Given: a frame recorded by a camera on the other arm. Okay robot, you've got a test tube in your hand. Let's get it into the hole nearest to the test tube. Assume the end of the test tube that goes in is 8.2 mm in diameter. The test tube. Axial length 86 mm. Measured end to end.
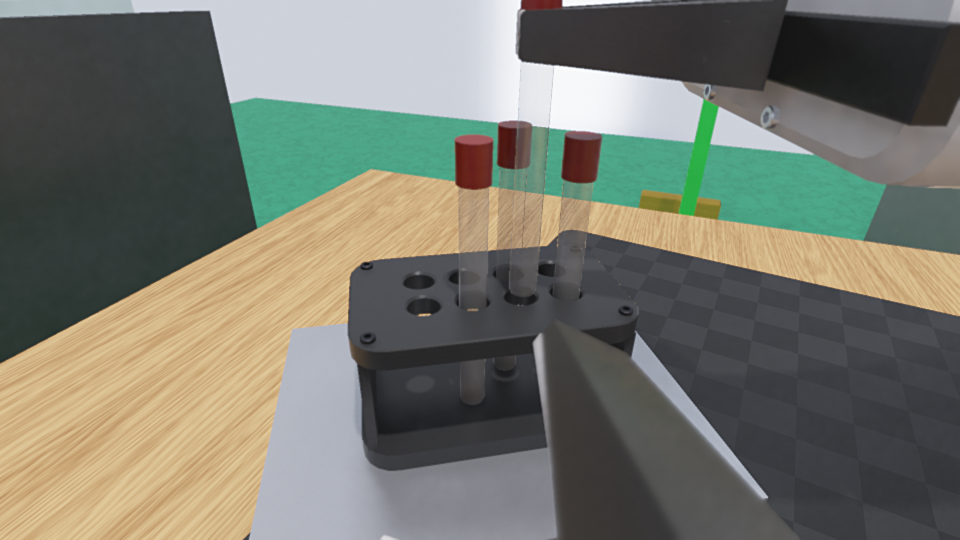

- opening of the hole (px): [520, 295]
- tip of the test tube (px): [522, 290]
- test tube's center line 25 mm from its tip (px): [527, 213]
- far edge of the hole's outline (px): [520, 287]
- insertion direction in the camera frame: [-0.01, 0.88, 0.48]
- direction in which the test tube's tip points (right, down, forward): [-0.02, 0.88, 0.48]
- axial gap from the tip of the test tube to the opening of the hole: 0.0018 m
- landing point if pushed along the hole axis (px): [522, 295]
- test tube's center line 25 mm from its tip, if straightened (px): [527, 213]
